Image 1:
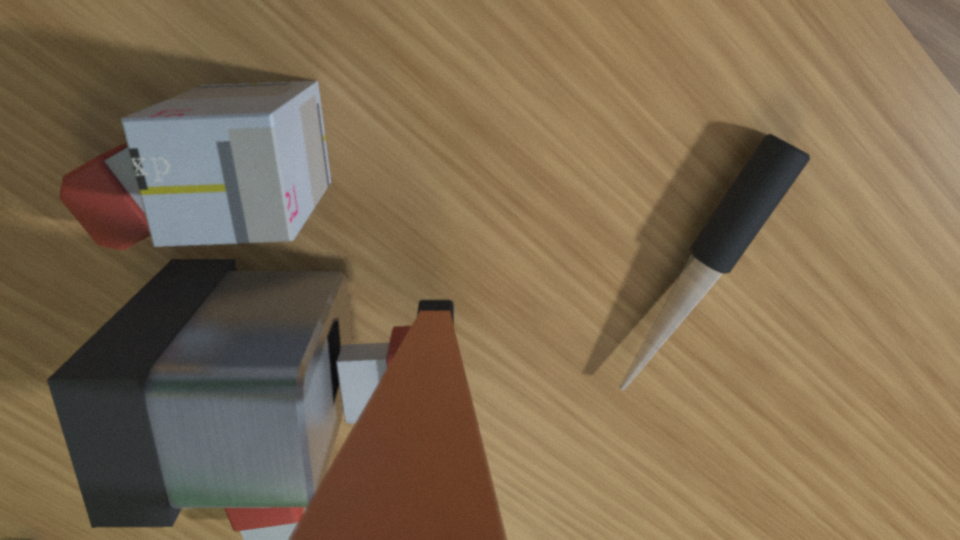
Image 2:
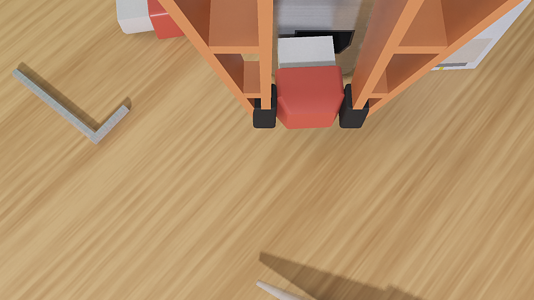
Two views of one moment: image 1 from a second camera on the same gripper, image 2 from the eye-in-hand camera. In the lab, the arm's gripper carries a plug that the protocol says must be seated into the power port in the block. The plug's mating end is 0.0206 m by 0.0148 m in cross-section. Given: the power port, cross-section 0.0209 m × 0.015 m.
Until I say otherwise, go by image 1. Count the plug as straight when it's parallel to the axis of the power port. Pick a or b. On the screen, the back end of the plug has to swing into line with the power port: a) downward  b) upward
a
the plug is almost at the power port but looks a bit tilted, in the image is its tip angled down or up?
its tip is angled down.
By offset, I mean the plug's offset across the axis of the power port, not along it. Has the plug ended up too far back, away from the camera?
Yes
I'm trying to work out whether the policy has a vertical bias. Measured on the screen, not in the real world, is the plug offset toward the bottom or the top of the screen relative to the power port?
Bottom
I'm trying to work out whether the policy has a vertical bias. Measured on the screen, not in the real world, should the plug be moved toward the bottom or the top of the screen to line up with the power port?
Top
